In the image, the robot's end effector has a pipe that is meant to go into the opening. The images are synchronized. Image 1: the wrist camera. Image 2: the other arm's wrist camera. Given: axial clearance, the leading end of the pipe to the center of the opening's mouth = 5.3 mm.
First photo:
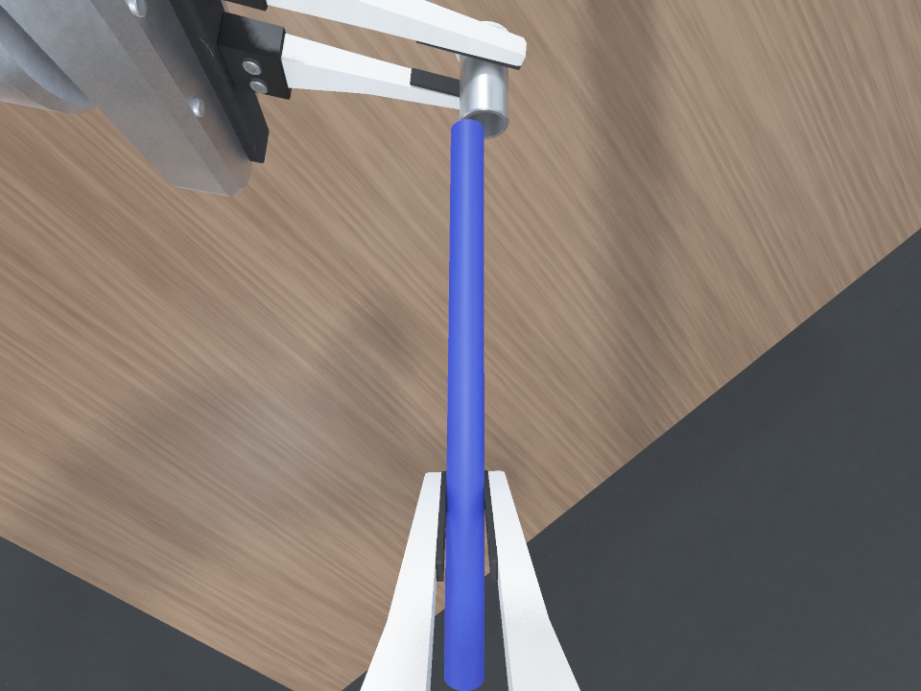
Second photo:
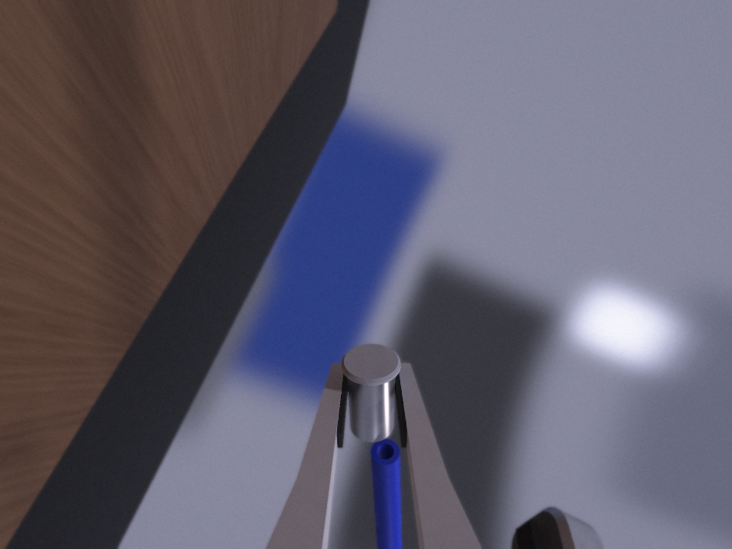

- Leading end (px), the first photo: [467, 130]
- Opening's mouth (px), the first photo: [484, 125]
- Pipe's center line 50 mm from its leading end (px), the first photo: [466, 302]
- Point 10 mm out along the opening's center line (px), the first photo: [484, 157]
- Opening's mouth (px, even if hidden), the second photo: [371, 423]
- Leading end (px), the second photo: [385, 451]
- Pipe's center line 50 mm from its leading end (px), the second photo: [389, 542]
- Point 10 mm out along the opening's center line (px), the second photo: [372, 444]
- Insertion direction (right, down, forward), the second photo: [-0.02, -0.91, -0.42]
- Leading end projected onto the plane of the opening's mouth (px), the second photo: [385, 439]
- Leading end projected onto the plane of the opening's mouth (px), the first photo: [467, 113]
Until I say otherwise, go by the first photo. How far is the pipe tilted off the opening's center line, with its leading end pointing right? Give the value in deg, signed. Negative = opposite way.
0.3
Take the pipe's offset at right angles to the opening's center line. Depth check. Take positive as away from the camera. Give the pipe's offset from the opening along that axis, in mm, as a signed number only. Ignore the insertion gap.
-5.6
